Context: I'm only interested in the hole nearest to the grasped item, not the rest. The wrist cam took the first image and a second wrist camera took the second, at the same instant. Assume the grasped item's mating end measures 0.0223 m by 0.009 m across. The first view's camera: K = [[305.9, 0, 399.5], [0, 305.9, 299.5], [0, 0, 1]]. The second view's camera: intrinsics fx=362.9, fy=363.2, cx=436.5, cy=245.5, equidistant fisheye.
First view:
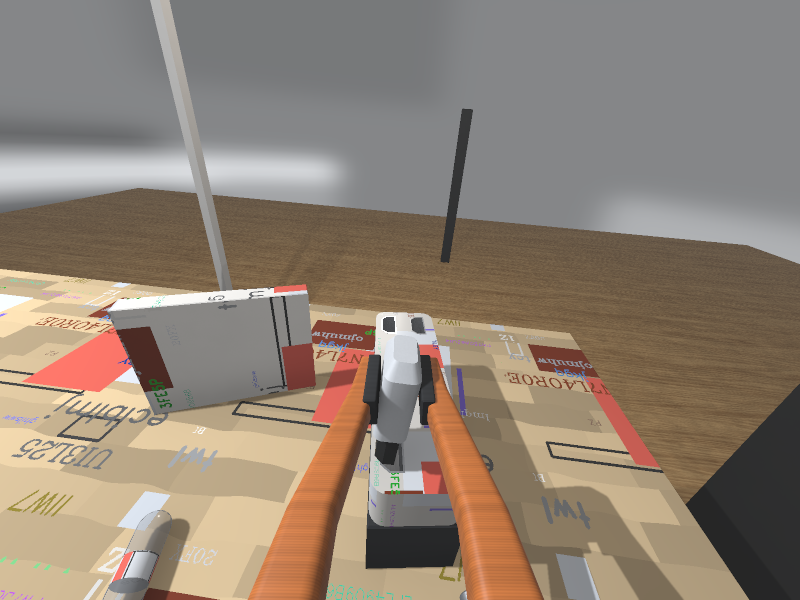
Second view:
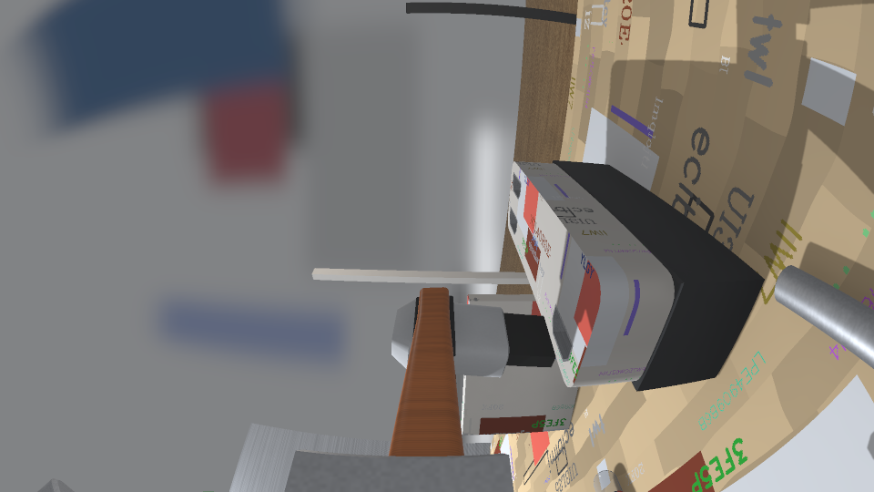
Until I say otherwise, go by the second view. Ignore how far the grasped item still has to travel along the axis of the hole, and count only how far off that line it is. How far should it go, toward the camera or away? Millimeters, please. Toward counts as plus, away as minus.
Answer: +2.0 mm
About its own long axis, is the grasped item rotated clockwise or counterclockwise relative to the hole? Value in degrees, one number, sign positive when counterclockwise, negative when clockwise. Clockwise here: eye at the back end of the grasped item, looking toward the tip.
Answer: -3
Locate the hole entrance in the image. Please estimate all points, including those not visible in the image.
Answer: (560, 335)
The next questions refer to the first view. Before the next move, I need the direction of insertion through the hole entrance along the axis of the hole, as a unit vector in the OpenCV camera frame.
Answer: [-0.07, 0.87, 0.48]
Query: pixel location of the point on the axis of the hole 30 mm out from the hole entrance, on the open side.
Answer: (395, 405)
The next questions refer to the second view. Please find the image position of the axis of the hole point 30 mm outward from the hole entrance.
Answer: (481, 336)
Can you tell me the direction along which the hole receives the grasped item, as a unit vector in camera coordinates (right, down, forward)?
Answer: [1.00, 0.02, -0.01]
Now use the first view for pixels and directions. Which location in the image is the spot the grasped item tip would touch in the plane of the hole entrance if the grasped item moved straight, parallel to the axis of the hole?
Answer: (384, 449)
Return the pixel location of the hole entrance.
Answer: (391, 448)
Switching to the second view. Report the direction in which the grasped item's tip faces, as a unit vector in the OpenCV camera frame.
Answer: [0.99, 0.11, 0.02]
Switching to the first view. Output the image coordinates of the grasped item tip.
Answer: (385, 442)
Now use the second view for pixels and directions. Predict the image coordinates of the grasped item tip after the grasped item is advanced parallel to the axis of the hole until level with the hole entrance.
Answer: (559, 343)
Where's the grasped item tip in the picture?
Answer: (546, 343)
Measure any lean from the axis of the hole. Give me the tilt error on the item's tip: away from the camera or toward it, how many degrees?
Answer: Away from the camera, 3°
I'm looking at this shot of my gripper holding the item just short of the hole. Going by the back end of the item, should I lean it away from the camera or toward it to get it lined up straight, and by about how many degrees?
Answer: Away from the camera, 3°
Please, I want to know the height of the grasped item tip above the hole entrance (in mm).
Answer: 5.1 mm
